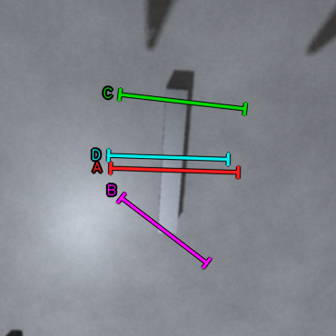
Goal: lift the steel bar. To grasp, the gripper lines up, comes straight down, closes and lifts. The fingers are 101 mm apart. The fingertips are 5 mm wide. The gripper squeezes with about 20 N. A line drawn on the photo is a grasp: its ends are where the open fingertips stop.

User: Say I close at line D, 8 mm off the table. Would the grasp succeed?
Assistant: Yes
